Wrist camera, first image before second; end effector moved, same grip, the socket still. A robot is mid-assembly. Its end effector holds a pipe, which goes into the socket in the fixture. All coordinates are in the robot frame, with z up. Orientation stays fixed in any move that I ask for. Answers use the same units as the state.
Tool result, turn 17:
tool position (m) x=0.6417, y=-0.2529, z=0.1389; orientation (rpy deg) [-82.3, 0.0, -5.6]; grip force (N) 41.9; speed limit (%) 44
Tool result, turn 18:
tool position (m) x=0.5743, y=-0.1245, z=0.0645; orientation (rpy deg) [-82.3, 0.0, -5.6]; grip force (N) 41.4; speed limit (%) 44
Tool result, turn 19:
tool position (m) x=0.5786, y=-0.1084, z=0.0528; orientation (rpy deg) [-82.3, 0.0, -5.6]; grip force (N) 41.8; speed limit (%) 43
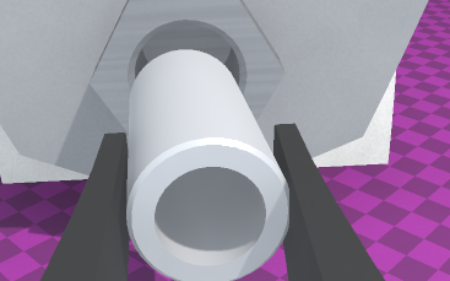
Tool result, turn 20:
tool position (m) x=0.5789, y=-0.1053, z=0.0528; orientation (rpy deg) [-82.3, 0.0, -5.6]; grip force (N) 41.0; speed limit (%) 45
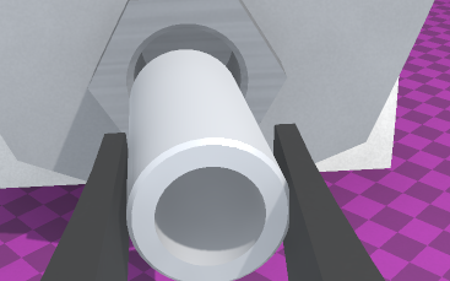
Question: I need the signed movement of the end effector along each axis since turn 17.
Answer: x=-0.0628, y=0.1476, z=-0.0861
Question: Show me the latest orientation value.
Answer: [-82.3, 0.0, -5.6]
